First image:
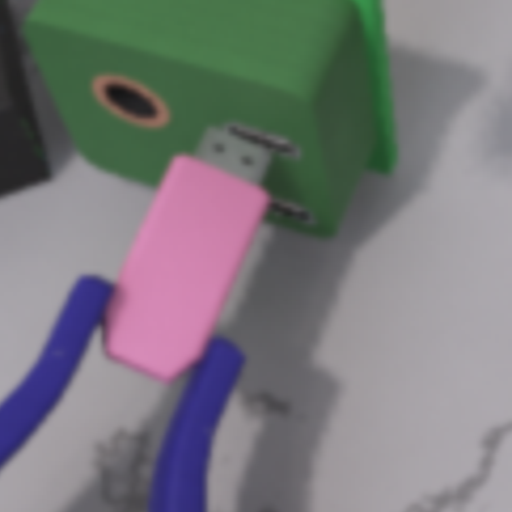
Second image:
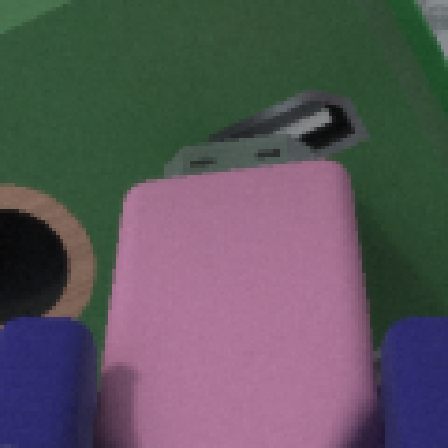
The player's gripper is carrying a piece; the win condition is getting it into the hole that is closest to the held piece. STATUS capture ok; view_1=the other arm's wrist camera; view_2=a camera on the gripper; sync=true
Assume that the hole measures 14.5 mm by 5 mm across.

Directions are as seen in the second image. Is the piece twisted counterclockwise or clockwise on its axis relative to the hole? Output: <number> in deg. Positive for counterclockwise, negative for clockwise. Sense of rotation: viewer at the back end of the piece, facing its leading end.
-19

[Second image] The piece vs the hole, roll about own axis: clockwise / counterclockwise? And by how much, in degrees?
clockwise, 19°

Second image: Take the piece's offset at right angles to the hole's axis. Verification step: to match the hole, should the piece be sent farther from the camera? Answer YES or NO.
NO

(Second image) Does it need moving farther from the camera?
No.

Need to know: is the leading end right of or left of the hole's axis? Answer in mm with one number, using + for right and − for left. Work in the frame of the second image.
-4

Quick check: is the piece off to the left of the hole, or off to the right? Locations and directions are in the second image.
It's off to the left.
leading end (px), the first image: (239, 141)
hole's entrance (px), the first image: (261, 139)
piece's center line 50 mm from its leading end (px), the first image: (139, 363)
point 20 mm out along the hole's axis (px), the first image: (221, 223)
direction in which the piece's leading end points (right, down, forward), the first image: [0.32, -0.84, 0.44]
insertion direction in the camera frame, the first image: [0.33, -0.84, 0.44]
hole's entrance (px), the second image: (276, 142)
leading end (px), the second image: (238, 160)
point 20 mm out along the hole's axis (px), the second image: (278, 245)
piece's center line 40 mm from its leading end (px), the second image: (238, 402)
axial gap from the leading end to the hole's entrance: 2 mm
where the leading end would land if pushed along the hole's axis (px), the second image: (239, 148)
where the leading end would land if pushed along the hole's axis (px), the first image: (244, 131)
